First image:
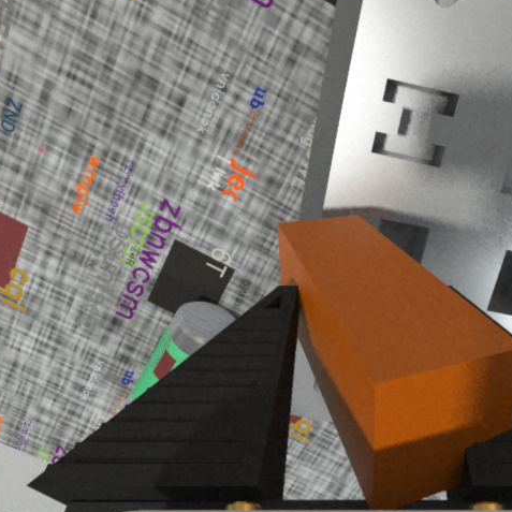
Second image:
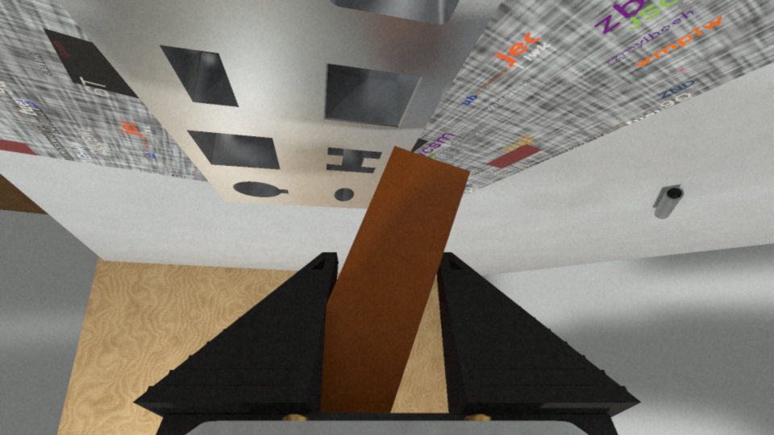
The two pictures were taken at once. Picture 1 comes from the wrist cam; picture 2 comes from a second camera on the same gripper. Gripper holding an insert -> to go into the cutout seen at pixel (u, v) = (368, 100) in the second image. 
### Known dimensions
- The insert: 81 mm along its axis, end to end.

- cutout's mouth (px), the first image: (382, 256)
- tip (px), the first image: (320, 257)
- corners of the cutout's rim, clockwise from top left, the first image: (352, 212), (429, 228), (410, 298), (337, 283)
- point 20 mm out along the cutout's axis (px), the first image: (383, 275)
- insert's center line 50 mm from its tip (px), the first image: (377, 334)
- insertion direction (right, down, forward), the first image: [0.01, -0.29, 0.96]
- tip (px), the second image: (426, 176)
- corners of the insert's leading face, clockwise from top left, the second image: (394, 145), (470, 171), (453, 201), (392, 179)
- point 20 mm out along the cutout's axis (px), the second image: (368, 149)
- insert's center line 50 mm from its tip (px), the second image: (378, 304)
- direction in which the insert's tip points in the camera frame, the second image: [0.36, -0.88, 0.30]
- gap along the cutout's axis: 26.7 mm
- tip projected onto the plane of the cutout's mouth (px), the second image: (423, 114)
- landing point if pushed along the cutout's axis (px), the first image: (327, 234)
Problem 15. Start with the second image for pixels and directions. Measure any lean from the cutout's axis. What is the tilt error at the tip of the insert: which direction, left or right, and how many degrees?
Right, 22°
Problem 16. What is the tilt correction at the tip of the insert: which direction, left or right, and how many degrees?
Left, 22°
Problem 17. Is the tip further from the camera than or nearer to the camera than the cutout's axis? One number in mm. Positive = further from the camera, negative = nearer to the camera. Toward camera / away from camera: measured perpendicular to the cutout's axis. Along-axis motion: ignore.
10.2
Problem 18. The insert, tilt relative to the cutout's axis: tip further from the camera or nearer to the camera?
further
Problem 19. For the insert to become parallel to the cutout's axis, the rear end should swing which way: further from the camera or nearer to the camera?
further
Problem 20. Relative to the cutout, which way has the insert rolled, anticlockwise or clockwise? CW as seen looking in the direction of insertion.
anticlockwise
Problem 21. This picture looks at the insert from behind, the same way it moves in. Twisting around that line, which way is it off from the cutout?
Counterclockwise.
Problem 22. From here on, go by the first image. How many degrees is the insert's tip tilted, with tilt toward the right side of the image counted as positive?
-22°
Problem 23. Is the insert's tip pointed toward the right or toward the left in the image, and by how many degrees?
Toward the left, 22°
